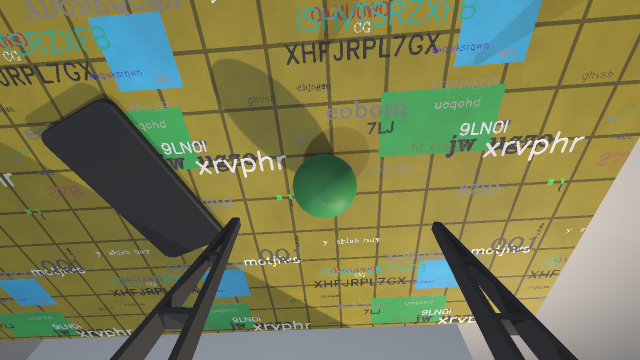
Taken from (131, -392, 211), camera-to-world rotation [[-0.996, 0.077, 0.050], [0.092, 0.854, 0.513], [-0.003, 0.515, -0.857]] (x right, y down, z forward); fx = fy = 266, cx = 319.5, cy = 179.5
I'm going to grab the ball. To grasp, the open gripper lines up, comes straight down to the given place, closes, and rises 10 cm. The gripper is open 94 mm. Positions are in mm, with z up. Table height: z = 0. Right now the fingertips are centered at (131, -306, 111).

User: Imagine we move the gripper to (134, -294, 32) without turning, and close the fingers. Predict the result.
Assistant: A finger catches its edge, and pushes it aside.

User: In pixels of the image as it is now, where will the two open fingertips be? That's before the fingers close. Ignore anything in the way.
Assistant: (267, 166) and (389, 169)

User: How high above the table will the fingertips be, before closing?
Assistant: 32 mm

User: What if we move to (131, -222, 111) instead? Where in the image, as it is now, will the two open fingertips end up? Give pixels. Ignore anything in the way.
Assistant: (272, 321) and (416, 324)

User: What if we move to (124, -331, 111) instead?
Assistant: (241, 175) and (455, 180)
